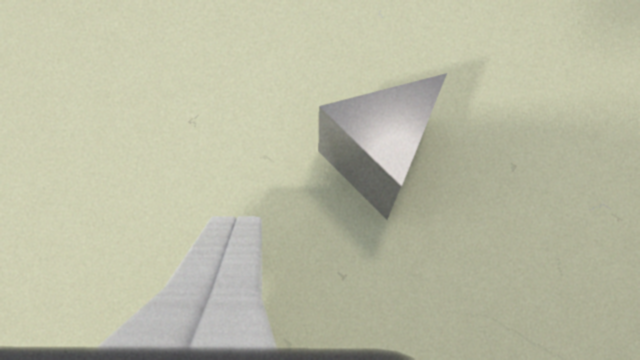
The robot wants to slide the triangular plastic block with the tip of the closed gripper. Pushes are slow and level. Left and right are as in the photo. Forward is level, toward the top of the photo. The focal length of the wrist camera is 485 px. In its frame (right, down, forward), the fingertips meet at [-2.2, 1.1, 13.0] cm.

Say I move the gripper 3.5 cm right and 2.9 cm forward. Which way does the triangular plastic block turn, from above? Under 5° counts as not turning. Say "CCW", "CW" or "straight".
CW

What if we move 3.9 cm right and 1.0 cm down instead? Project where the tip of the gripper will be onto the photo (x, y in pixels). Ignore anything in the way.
[376, 234]

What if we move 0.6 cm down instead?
[240, 229]
